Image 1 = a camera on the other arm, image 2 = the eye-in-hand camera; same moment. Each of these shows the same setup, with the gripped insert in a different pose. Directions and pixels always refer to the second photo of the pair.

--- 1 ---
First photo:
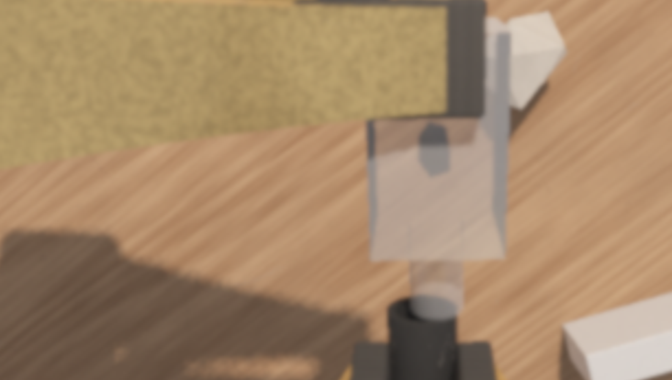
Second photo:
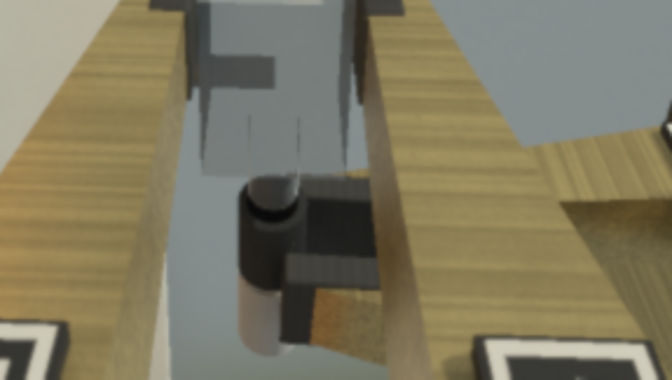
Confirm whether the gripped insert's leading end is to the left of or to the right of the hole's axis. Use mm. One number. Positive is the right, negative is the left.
0.1

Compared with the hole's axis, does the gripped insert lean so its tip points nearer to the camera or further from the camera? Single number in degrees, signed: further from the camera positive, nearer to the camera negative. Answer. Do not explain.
0.0
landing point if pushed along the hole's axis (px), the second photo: (272, 190)
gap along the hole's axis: 0.2 mm

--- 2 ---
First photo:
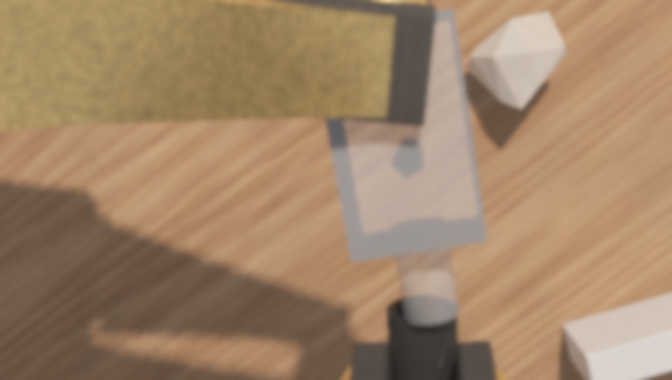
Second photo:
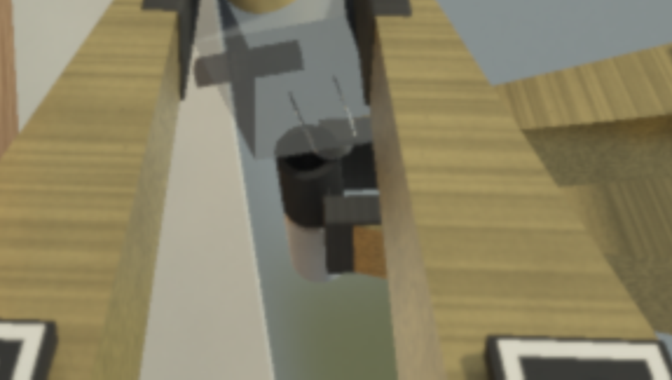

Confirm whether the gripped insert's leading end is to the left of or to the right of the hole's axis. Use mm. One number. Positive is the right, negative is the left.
6.7

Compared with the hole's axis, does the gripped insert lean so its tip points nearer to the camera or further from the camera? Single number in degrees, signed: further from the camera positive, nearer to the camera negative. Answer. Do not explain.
8.0
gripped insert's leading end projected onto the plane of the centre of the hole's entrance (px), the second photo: (333, 141)
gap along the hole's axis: 1.3 mm

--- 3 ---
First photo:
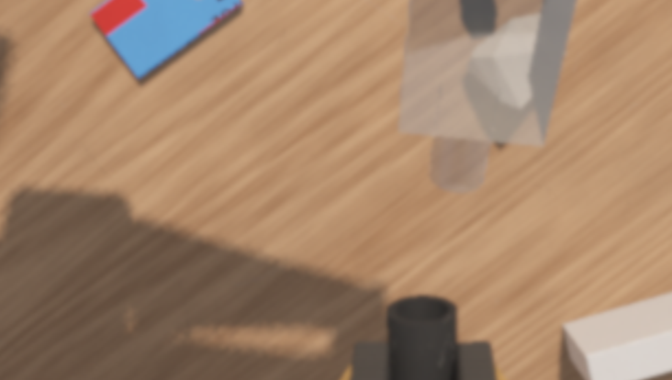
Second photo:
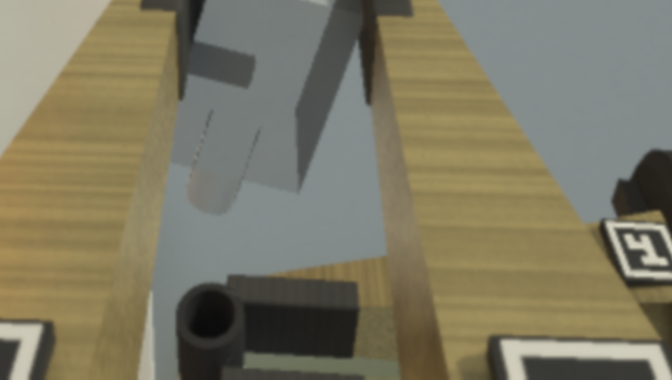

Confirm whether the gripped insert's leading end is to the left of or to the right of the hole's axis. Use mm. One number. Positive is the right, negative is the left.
0.8

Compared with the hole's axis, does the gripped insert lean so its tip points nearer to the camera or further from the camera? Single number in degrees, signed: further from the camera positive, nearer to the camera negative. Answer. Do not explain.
-5.4
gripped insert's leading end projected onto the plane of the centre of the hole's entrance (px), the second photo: (212, 284)
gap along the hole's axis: 29.5 mm
